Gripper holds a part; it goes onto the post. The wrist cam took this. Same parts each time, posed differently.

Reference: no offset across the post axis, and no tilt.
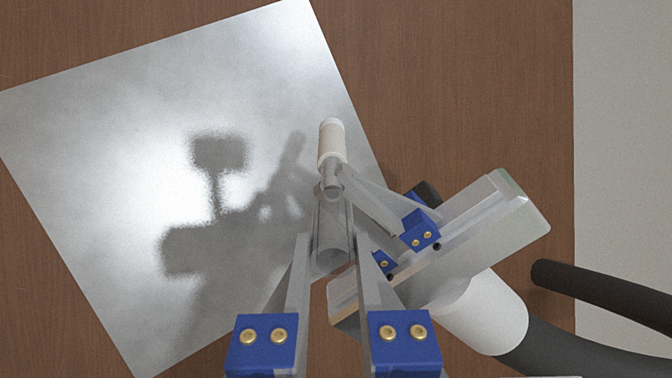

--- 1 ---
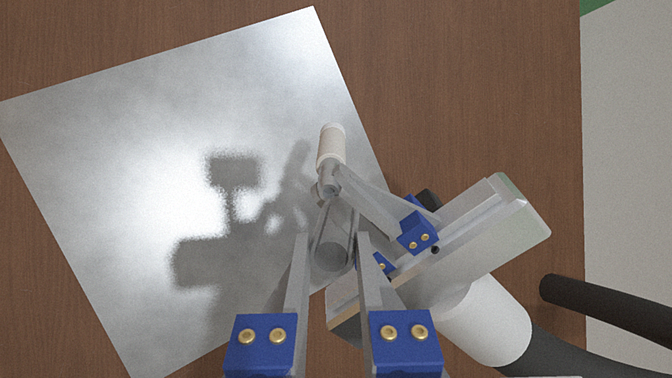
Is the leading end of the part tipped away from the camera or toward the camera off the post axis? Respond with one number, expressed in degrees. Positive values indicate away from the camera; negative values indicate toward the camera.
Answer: 7
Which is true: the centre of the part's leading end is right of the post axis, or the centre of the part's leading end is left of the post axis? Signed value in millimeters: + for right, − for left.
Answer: 6.0
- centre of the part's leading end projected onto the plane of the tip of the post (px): [340, 201]

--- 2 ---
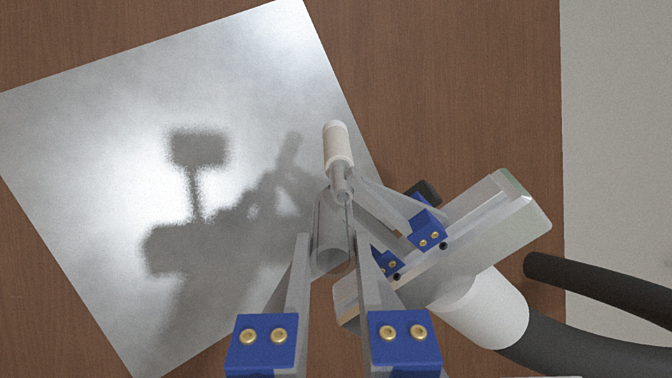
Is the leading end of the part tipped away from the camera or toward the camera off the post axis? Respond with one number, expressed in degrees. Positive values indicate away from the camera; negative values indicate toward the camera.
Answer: 1
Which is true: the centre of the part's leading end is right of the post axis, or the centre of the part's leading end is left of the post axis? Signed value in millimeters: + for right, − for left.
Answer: -5.5
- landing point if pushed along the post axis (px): [331, 192]

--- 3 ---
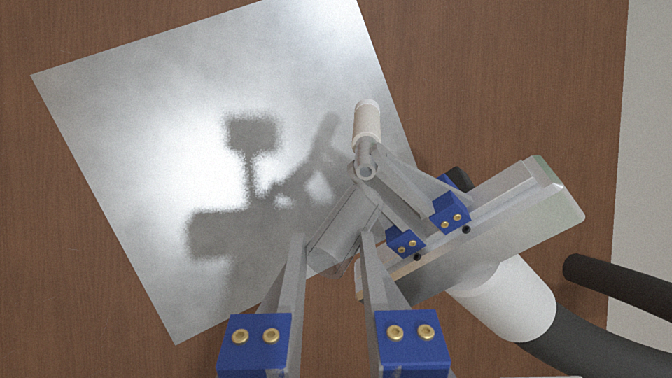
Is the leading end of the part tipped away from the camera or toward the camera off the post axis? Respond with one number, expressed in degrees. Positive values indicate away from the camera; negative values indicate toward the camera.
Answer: -11
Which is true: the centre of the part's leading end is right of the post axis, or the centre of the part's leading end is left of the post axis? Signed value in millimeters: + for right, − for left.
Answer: 0.0
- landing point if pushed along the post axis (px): [365, 171]

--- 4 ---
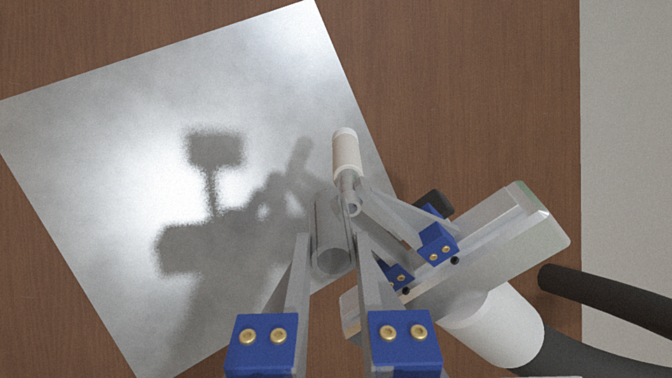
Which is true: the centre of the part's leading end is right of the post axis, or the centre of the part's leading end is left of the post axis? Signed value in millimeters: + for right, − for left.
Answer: -10.8
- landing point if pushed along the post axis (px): [328, 201]

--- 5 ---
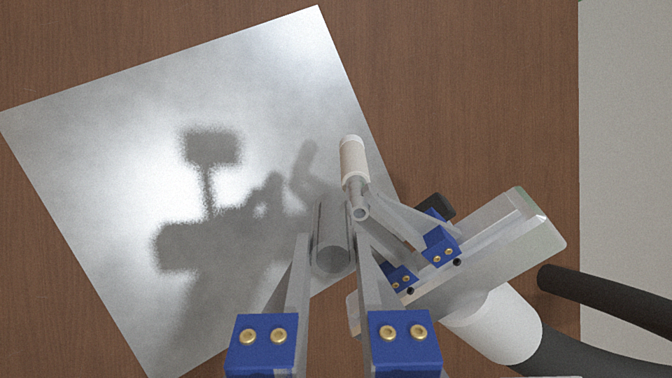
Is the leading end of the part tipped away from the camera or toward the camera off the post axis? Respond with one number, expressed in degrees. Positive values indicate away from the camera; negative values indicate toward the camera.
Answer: 4
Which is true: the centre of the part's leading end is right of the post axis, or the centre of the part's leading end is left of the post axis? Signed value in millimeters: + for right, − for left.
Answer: -13.1
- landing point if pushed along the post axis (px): [332, 195]
